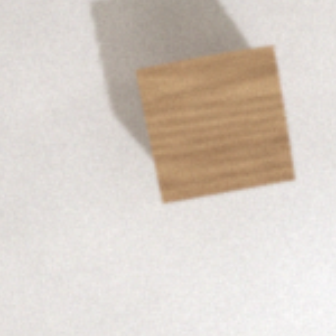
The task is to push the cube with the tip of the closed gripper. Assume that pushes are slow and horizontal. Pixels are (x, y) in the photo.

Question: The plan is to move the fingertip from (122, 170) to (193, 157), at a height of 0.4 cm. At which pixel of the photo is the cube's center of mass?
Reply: (214, 119)

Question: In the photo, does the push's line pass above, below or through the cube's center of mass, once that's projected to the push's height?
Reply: Below it

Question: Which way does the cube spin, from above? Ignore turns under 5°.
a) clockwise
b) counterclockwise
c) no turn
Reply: b
